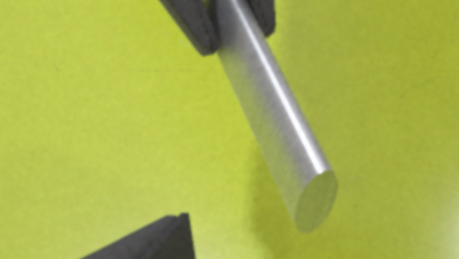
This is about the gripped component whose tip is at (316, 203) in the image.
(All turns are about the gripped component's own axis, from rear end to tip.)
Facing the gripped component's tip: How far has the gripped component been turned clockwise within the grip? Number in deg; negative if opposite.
+15
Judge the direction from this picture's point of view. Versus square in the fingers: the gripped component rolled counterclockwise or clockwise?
Clockwise
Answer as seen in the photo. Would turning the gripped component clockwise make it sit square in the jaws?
No
